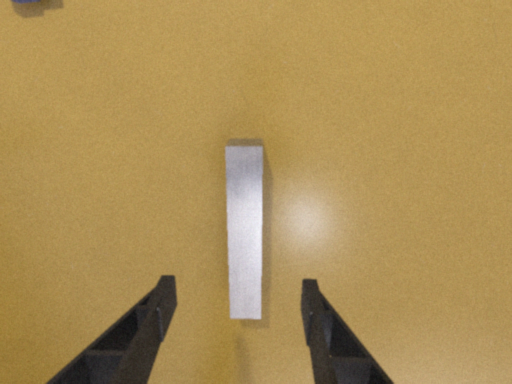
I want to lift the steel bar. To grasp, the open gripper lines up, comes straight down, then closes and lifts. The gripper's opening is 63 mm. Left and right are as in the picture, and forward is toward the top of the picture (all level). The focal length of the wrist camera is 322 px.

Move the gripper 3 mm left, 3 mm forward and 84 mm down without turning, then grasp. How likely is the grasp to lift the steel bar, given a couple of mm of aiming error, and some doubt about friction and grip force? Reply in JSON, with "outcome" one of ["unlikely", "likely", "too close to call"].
{"outcome": "too close to call"}

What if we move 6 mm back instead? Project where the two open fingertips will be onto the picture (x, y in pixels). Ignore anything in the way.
[177, 301] and [300, 304]

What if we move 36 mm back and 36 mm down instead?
[195, 302] and [292, 305]

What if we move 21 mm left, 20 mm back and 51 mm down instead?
[166, 268] and [259, 270]

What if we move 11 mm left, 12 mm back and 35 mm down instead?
[175, 272] and [276, 274]
